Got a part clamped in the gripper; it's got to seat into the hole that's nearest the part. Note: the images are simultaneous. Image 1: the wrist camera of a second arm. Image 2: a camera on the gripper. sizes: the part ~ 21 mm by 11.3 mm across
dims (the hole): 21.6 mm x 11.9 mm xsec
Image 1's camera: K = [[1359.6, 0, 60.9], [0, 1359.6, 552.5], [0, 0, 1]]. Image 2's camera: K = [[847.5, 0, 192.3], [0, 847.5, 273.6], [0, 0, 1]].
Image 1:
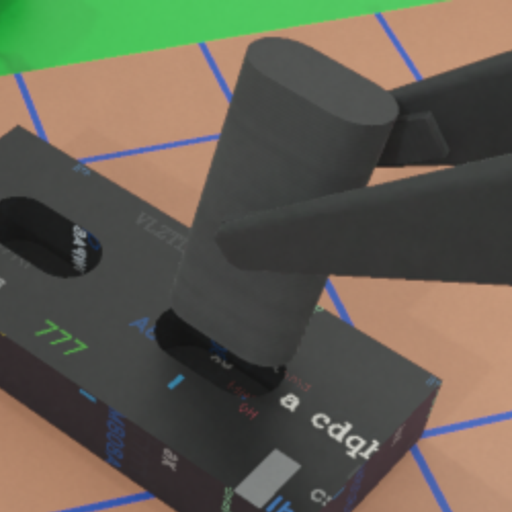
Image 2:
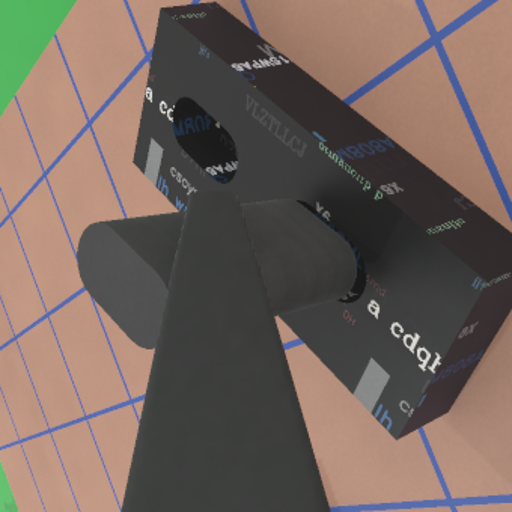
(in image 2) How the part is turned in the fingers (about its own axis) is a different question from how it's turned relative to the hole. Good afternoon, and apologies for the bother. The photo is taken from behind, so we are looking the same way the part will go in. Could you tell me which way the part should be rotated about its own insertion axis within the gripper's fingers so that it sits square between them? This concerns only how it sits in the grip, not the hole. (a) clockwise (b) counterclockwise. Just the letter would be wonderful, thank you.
b
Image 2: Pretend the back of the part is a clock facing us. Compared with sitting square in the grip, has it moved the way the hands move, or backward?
It has moved the way the hands move, 8°.
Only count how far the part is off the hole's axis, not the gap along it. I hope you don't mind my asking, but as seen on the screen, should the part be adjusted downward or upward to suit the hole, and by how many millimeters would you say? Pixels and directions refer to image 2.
Downward, 1 mm
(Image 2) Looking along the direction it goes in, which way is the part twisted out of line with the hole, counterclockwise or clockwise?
It's twisted 2° counterclockwise out of line.
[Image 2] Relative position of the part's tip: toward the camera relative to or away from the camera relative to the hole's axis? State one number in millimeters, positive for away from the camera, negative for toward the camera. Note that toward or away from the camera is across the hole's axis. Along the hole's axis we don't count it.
-2
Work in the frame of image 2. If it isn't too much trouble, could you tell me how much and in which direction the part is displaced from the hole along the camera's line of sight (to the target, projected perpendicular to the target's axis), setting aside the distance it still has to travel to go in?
2 mm toward the camera
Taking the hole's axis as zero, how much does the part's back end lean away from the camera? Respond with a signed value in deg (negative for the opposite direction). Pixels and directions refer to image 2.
-11
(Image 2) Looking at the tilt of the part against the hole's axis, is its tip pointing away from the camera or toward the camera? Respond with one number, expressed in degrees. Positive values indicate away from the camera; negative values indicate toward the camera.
+11
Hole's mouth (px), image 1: (219, 349)
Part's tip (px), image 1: (233, 322)
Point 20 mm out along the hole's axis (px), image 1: (235, 250)
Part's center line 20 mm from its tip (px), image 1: (274, 209)
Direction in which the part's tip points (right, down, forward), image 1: [-0.18, 0.63, 0.75]
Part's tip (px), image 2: (307, 248)
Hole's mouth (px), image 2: (321, 251)
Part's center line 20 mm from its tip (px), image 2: (224, 264)
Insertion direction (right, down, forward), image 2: [0.80, -0.26, 0.54]
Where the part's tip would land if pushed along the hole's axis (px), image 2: (326, 242)
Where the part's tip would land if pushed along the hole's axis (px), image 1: (229, 341)
